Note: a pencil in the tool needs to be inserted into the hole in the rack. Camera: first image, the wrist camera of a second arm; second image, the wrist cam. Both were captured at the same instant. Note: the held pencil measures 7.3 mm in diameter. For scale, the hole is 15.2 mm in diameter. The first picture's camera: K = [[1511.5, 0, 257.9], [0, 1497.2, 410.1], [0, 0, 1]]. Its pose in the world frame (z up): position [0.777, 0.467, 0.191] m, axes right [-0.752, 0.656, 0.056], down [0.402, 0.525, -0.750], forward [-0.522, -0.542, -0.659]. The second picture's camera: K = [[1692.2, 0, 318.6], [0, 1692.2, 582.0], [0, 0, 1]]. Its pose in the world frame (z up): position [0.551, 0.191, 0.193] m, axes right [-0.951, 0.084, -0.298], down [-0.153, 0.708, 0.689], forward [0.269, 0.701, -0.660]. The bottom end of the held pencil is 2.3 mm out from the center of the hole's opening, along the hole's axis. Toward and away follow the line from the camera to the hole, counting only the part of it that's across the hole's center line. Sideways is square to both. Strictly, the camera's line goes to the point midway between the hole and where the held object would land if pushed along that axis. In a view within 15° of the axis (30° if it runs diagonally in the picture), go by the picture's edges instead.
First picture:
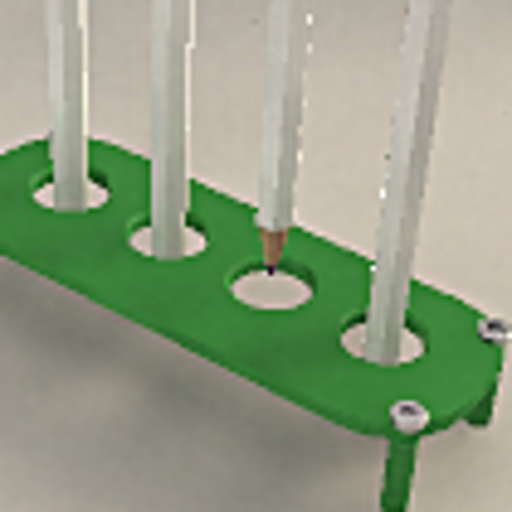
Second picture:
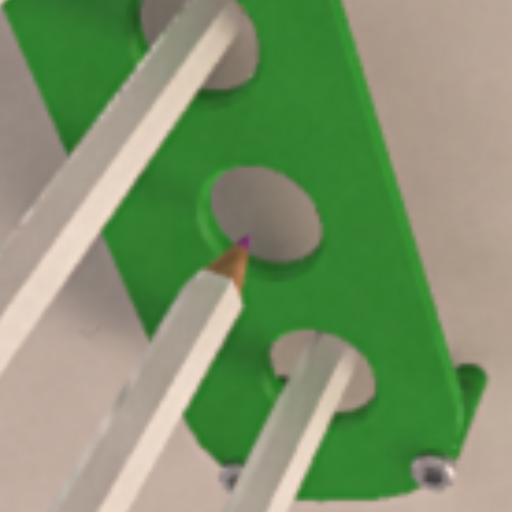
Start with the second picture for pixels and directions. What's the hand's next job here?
It's lined up and straight, so slide it straight in.
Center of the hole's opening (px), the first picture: (271, 281)
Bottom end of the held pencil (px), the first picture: (270, 275)
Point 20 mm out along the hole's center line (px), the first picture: (279, 190)
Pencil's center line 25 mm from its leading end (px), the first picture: (280, 157)
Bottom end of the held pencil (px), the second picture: (247, 237)
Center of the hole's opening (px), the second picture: (260, 224)
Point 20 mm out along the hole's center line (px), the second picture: (204, 319)
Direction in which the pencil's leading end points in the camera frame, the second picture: [0.30, -0.69, 0.66]
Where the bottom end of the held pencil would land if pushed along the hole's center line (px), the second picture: (253, 227)
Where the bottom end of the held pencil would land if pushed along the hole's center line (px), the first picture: (270, 285)
